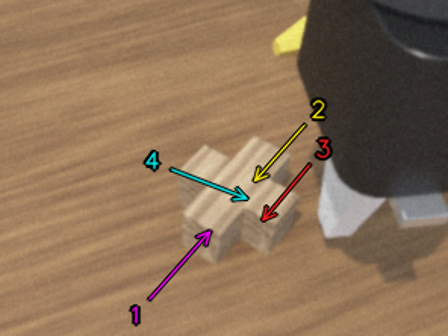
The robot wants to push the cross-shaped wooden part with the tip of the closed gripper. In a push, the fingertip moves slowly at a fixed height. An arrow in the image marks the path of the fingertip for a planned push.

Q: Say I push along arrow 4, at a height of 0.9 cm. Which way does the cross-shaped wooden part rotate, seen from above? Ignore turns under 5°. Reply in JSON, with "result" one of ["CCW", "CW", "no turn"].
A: {"result": "CW"}
